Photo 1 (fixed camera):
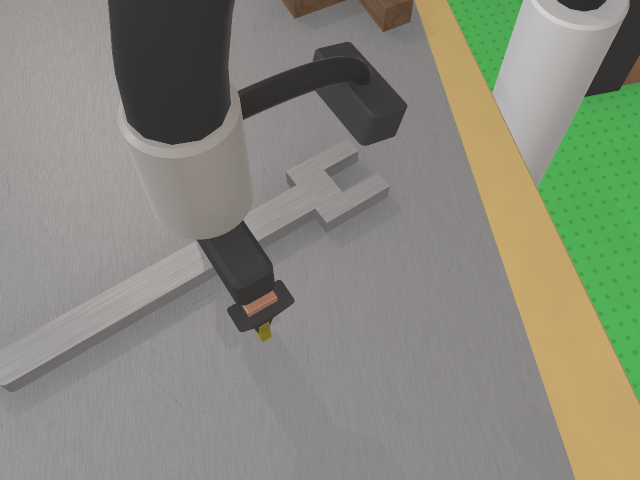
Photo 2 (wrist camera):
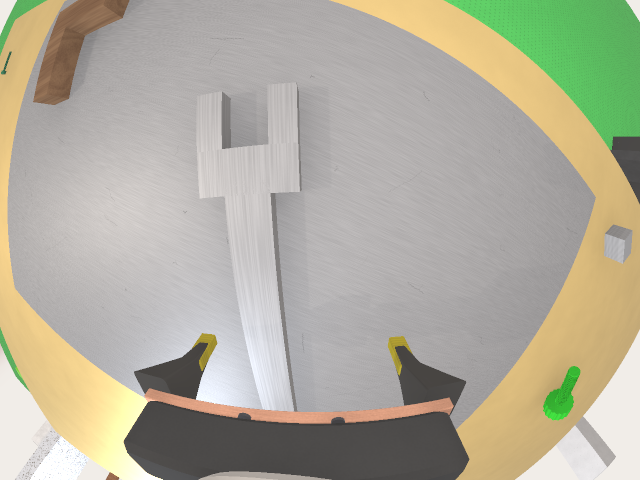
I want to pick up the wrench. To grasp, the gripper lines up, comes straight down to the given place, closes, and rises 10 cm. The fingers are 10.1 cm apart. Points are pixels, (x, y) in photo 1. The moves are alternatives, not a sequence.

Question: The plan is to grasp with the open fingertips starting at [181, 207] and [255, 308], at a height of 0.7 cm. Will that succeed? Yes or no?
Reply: Yes

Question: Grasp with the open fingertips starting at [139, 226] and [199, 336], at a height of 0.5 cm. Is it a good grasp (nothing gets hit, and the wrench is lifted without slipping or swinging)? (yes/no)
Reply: no

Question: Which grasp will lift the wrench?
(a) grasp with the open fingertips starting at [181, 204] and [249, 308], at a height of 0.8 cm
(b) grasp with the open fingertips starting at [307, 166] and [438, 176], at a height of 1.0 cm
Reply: (a)

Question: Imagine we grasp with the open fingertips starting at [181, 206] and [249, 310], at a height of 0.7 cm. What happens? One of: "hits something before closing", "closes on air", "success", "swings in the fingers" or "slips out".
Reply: success

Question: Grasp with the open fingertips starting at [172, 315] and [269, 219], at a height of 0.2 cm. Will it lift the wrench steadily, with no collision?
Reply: No
